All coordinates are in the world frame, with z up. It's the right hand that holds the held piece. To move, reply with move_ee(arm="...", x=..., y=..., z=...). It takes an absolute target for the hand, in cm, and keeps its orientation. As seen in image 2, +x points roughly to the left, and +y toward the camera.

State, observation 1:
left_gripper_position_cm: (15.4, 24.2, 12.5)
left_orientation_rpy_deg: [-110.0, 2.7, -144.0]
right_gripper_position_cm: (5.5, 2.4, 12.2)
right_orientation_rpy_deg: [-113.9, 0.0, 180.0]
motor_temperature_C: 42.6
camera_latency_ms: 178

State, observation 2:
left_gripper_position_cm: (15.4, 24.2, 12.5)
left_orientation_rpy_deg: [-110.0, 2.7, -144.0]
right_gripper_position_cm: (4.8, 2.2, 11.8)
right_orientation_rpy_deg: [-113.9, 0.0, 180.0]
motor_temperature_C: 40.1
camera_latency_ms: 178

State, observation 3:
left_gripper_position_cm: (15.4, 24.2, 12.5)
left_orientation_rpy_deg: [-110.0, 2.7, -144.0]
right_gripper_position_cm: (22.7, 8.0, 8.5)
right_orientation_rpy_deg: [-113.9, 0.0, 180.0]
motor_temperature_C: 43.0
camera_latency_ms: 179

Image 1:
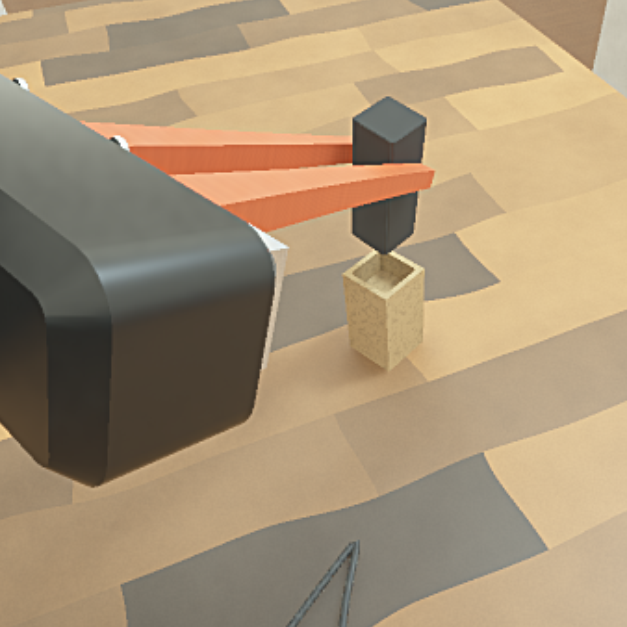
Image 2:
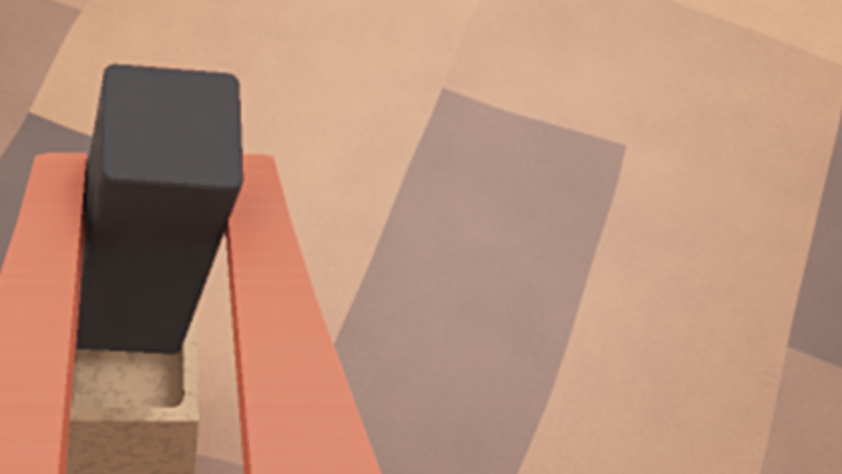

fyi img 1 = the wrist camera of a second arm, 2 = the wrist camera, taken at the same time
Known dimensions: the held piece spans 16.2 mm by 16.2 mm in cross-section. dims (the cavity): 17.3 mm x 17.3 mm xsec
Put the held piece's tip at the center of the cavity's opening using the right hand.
move_ee(arm="right", x=22.7, y=8.0, z=6.8)
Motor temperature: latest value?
43.0 C
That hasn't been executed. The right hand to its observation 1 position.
move_ee(arm="right", x=5.5, y=2.4, z=12.2)
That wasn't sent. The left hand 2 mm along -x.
move_ee(arm="left", x=15.2, y=24.2, z=12.5)
